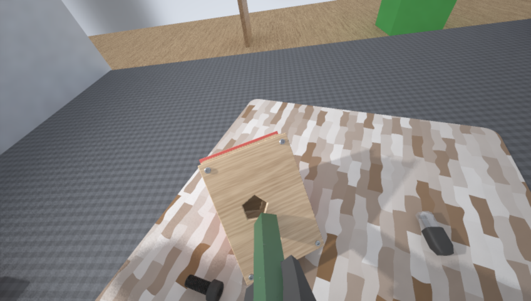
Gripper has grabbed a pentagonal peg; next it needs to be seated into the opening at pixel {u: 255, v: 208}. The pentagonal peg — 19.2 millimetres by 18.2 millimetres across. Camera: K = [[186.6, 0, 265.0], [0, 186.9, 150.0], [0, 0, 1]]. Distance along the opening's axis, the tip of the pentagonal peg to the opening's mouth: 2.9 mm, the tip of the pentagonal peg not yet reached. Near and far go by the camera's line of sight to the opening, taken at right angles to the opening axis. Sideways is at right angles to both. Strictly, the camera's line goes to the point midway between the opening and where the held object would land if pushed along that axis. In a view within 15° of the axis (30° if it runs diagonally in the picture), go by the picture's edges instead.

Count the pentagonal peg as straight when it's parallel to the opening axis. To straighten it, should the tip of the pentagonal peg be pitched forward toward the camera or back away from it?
The tip should be pitched back away from the camera.
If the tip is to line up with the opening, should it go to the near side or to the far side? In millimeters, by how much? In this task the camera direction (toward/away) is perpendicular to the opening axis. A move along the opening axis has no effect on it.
near side, 13.3 mm
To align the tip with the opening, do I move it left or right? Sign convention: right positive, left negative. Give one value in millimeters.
-3.4
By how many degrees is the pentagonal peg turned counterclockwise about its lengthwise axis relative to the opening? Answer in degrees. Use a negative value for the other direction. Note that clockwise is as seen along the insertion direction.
25
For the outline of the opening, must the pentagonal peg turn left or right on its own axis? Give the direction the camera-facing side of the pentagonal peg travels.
right
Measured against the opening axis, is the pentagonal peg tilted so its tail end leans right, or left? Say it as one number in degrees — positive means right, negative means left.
-14
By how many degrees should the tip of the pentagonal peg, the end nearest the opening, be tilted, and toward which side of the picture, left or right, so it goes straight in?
14° to the left
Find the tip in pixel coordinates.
[266, 222]
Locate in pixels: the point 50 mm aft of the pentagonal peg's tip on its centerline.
[272, 287]
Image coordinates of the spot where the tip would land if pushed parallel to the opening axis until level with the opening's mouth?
[266, 220]
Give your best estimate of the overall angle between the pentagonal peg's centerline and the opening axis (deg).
17 deg
